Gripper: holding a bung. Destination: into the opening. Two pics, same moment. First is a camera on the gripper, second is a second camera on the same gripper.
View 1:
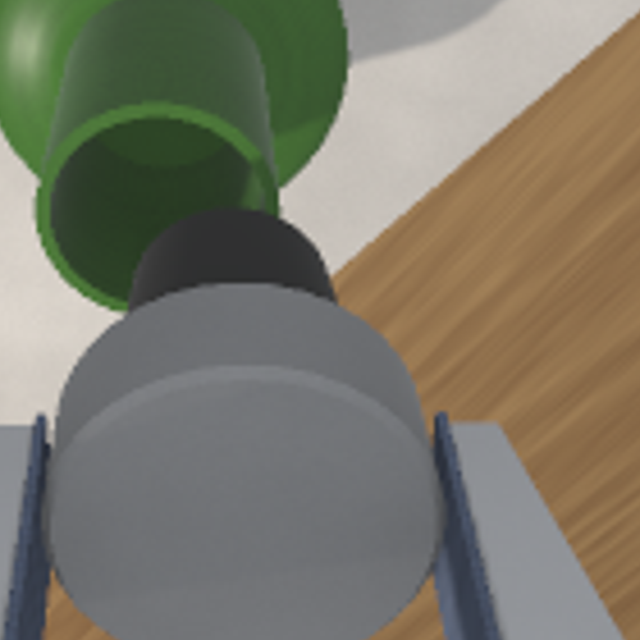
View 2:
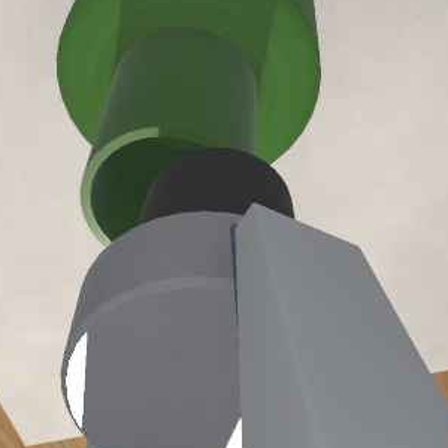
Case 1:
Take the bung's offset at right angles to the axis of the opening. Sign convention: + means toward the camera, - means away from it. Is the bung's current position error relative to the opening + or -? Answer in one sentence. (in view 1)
The error is -.

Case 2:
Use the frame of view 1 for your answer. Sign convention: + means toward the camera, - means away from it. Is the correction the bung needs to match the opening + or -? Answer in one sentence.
The correction is +.

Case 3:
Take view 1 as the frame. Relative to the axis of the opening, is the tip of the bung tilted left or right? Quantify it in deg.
0°
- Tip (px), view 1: (231, 294)
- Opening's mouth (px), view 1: (157, 215)
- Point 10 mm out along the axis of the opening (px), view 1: (155, 252)
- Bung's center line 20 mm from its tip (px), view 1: (235, 385)
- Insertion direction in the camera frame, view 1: [0.01, -0.46, 0.89]
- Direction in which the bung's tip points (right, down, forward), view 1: [0.01, -0.47, 0.88]
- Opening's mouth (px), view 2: (166, 202)
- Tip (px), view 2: (219, 209)
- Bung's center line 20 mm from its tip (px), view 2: (214, 280)
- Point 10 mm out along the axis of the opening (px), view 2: (161, 233)
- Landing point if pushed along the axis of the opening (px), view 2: (221, 180)
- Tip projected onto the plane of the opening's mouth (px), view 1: (229, 257)
